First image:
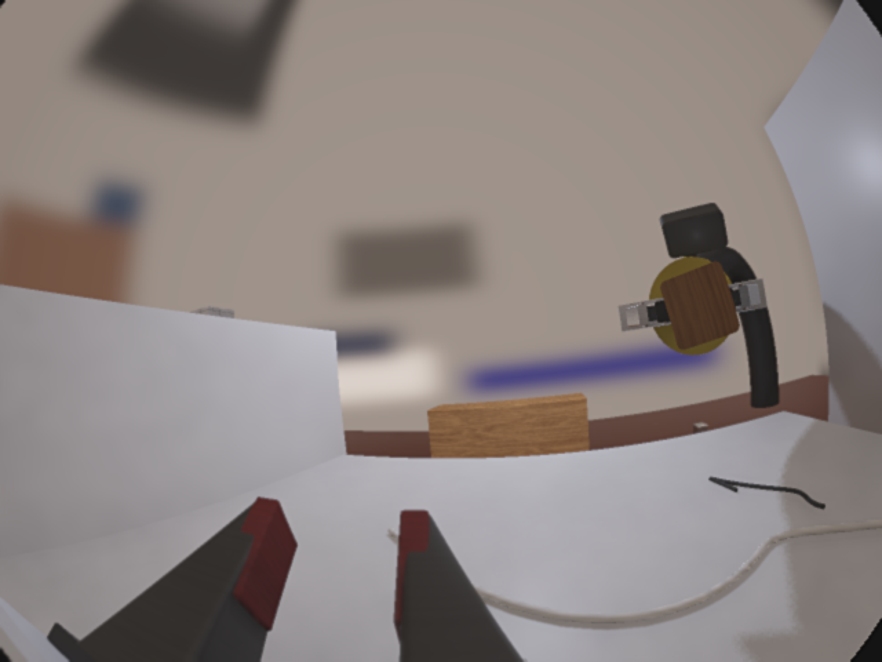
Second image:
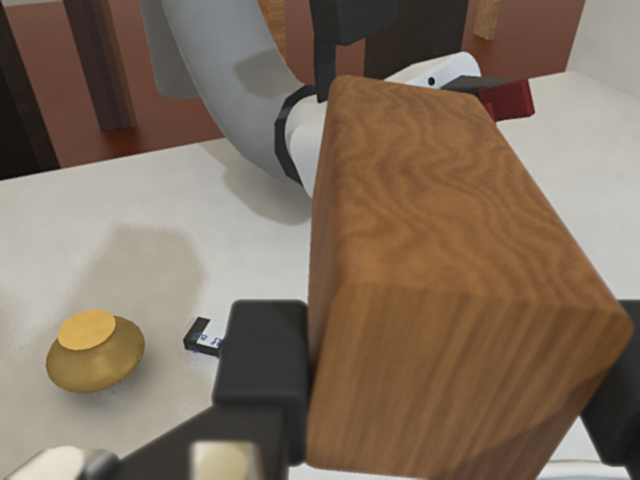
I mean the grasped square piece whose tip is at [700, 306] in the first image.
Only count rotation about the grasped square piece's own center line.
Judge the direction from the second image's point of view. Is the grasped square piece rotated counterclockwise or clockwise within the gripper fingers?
Clockwise
